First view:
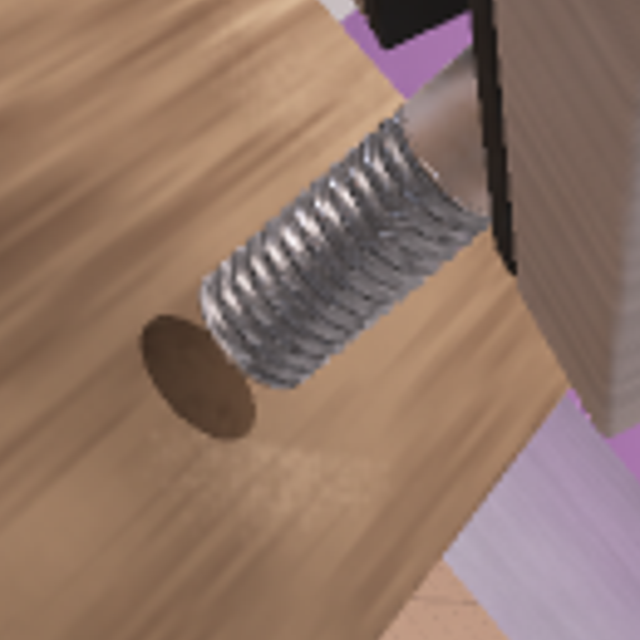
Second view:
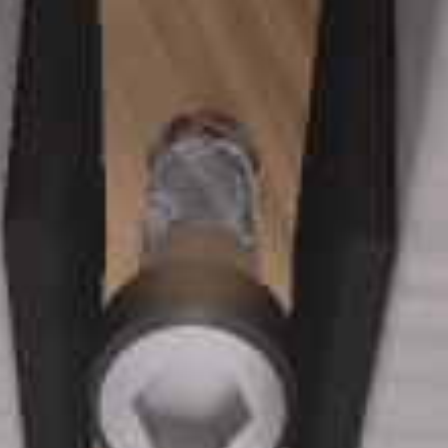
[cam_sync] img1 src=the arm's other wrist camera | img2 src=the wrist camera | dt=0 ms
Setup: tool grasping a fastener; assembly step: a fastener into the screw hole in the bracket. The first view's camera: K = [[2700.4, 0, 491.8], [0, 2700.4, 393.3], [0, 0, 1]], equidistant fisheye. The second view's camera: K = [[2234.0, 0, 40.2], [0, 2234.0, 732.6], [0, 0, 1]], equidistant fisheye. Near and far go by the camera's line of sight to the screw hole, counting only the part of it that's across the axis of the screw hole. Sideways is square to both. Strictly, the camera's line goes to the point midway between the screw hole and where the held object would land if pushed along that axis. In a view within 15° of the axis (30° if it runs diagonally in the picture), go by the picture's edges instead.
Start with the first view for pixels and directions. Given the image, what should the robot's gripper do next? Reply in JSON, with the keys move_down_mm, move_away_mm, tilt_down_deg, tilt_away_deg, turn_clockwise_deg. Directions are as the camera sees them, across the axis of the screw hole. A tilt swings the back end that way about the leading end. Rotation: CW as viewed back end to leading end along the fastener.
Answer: {"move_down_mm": 0.0, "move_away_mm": 0.0, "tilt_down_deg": 0, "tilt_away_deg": 0, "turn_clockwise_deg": 0}
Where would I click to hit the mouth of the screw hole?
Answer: (198, 377)
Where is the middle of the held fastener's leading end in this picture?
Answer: (250, 333)
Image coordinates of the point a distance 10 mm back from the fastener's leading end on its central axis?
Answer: (418, 189)
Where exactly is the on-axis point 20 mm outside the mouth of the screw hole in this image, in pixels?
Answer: (542, 86)
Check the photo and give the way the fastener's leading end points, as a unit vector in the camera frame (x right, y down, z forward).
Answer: [-0.69, 0.55, 0.46]
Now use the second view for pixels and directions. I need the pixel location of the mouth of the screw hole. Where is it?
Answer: (203, 163)
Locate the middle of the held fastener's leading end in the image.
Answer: (202, 185)
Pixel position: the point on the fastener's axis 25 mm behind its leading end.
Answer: (192, 393)
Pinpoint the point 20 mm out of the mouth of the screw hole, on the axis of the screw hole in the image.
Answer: (195, 316)
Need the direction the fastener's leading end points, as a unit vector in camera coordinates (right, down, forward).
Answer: [0.08, -0.58, 0.81]
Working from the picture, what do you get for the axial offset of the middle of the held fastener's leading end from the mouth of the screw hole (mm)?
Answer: 3.2 mm
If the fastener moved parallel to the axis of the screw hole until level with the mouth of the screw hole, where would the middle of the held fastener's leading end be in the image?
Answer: (203, 163)
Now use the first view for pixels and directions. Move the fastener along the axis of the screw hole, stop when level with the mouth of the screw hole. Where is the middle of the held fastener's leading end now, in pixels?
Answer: (199, 377)
